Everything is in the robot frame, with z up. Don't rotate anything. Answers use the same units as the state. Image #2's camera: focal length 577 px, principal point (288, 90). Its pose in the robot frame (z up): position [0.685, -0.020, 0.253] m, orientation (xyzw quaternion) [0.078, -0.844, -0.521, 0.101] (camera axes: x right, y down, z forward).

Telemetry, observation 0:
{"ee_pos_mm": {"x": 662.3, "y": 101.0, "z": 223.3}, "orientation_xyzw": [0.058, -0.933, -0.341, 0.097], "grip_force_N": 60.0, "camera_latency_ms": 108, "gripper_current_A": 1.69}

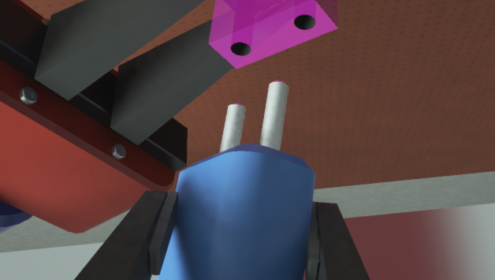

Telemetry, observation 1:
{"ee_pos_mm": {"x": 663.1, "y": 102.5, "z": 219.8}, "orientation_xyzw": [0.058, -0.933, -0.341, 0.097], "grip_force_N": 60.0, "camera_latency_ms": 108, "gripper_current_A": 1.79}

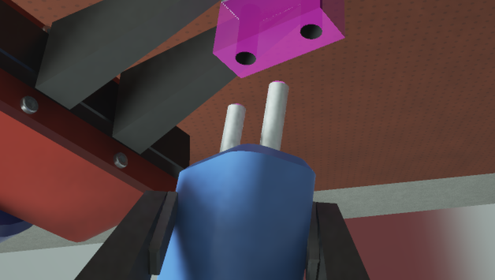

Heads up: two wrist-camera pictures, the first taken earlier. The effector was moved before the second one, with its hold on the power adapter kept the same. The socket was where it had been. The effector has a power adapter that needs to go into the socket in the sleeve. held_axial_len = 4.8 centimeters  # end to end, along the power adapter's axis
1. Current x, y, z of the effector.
{"x": 663.1, "y": 102.5, "z": 219.8}
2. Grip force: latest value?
60.0 N
